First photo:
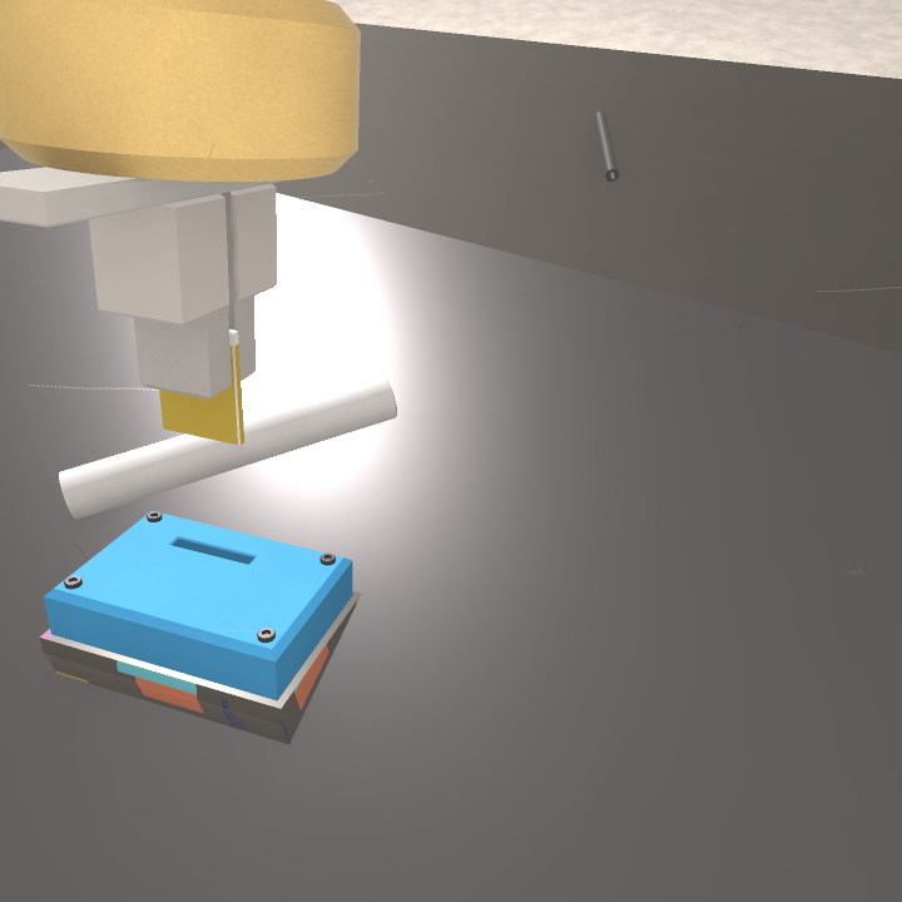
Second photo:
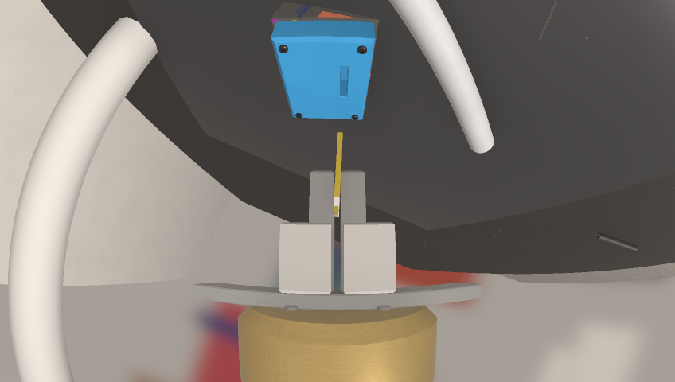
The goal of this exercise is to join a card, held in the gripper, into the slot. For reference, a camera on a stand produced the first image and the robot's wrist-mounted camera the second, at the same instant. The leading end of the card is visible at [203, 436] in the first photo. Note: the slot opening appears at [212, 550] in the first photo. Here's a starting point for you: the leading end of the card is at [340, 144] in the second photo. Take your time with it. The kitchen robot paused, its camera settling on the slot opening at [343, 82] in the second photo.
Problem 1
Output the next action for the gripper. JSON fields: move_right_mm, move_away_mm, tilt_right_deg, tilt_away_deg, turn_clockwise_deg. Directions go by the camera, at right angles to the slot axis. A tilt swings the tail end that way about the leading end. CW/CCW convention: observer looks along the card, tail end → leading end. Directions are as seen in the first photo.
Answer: {"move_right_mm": -0.2, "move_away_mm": 0.3, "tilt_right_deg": 0, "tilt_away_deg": 0, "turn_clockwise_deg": 0}

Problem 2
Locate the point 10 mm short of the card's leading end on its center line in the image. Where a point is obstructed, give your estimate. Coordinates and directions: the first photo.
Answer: [200, 402]

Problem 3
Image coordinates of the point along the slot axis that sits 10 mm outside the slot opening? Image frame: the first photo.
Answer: [210, 521]

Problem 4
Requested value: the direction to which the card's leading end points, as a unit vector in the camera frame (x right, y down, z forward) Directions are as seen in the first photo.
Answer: [-0.06, 0.89, 0.46]

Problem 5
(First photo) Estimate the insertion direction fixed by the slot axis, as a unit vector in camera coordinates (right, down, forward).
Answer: [-0.06, 0.89, 0.46]

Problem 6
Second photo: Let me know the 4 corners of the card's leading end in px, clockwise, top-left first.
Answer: [337, 131], [342, 132], [341, 155], [337, 155]

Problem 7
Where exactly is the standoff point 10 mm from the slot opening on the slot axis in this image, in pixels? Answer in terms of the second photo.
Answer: [342, 97]

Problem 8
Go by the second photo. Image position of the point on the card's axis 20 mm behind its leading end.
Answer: [337, 185]

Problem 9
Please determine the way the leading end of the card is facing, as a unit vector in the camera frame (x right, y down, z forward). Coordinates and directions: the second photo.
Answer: [0.05, -0.96, 0.28]

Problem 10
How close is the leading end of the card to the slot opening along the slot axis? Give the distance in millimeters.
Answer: 38 mm

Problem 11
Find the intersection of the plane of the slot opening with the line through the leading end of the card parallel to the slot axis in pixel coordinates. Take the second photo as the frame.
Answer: [343, 83]

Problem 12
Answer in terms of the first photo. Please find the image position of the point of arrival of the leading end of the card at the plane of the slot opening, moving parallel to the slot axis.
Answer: [213, 550]
